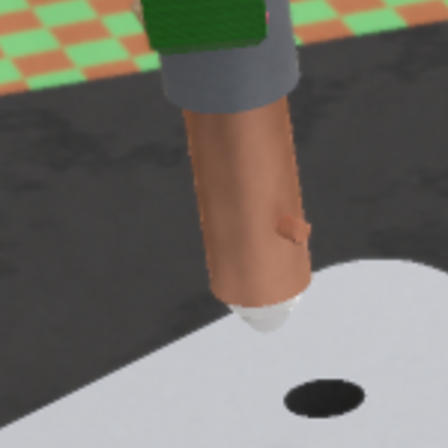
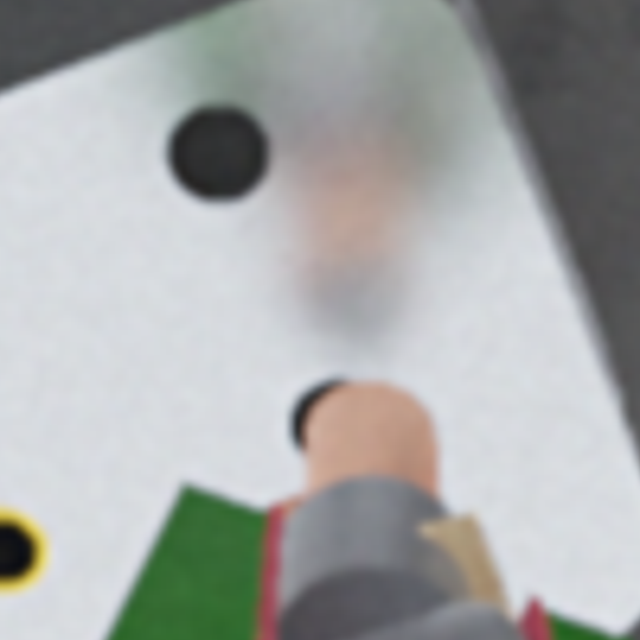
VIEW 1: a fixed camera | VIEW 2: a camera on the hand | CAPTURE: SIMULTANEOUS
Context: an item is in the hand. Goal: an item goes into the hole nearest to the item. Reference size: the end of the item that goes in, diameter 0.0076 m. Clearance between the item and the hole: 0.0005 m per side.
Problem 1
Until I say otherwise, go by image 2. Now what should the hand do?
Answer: Tilt the item's rear end 3.7 deg away from the camera, pivoting on its tip. Move the item 3 mm left and 4 mm away from the camera. Then push it straight in.
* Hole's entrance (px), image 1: (324, 398)
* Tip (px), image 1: (268, 324)
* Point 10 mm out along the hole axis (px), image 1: (317, 317)
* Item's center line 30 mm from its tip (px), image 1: (231, 79)
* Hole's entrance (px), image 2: (337, 424)
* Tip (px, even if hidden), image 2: (373, 418)
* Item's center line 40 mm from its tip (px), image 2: (372, 624)
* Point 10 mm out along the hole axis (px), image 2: (341, 474)
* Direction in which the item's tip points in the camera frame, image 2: [0.00, -0.42, 0.91]
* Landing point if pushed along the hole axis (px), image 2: (369, 374)
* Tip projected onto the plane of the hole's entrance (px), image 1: (275, 398)

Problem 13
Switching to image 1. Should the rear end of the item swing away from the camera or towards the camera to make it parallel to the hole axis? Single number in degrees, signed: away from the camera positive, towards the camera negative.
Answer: +3.3
